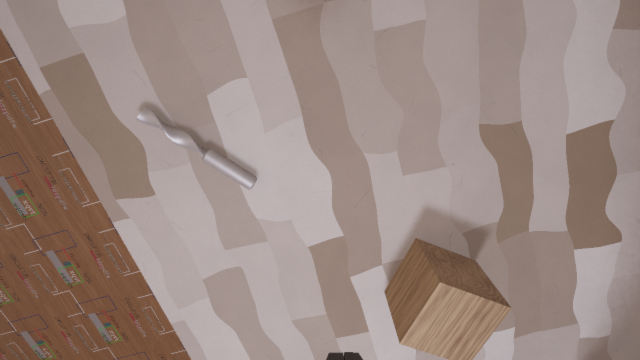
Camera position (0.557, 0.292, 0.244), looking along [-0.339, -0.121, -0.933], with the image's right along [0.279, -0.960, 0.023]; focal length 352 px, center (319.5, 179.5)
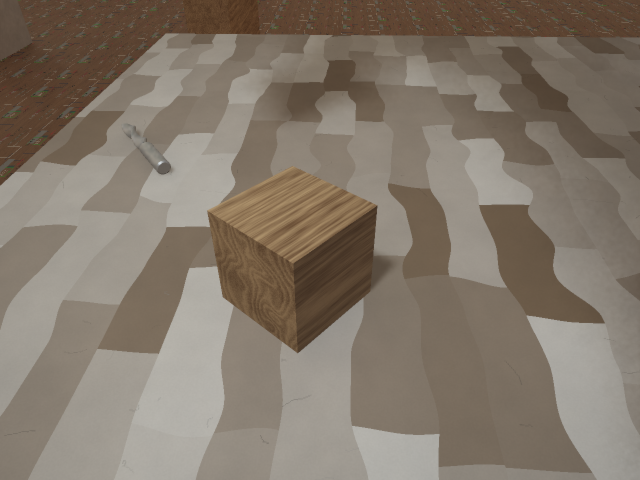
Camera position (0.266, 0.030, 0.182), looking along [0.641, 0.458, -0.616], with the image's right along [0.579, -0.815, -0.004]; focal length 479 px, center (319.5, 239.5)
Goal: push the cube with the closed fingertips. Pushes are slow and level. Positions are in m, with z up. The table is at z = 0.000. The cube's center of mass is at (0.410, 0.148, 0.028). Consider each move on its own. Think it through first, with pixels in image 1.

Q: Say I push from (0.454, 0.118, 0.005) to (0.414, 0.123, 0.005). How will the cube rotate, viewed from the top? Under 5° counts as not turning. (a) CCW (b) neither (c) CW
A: Center of mass: (440, 298)
Path: (487, 242) to (460, 282)
Looking along the push, its line passes 0.024 m left of the center of mass.
Pushing on the left turns it clockwise.
Answer: c

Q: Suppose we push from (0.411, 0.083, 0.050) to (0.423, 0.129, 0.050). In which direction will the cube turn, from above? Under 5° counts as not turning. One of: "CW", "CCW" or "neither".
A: Center of mass: (440, 298)
Path: (534, 336) to (483, 310)
Looking along the push, its line passes 0.018 m right of the center of mass.
Pushing on the right turns it counterclockwise.
Answer: CCW

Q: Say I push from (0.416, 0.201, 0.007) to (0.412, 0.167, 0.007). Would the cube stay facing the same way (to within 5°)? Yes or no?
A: Center of mass: (440, 298)
Path: (373, 260) to (411, 273)
The line of the push goes through the center of mass.
That leaves almost no lever to turn it.
Answer: Yes
